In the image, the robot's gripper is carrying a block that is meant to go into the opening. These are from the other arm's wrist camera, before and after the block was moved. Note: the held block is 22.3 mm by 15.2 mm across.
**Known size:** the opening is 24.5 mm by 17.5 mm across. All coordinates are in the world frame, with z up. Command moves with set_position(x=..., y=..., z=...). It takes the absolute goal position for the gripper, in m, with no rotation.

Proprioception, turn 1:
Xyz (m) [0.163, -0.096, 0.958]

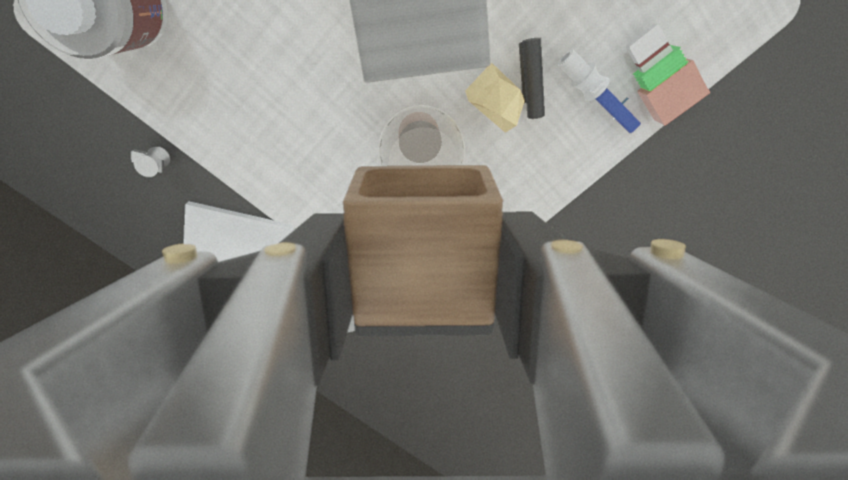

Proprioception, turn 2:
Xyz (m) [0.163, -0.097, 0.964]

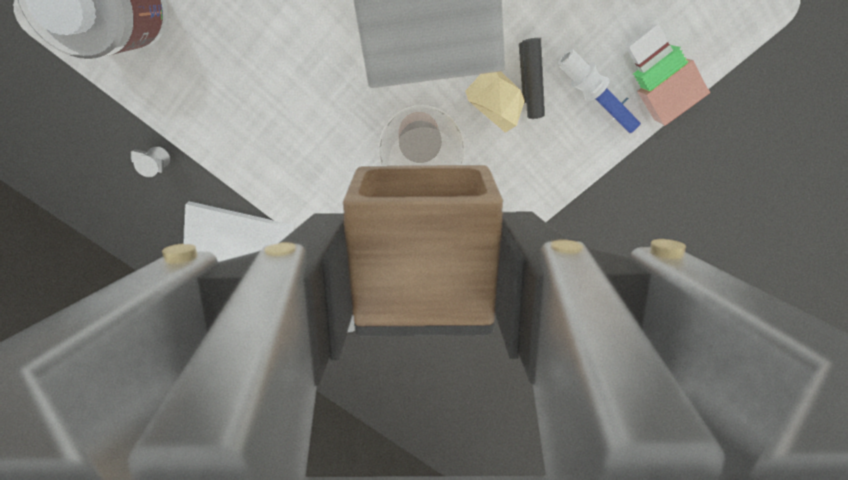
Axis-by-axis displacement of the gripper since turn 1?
[0.000, -0.001, 0.006]
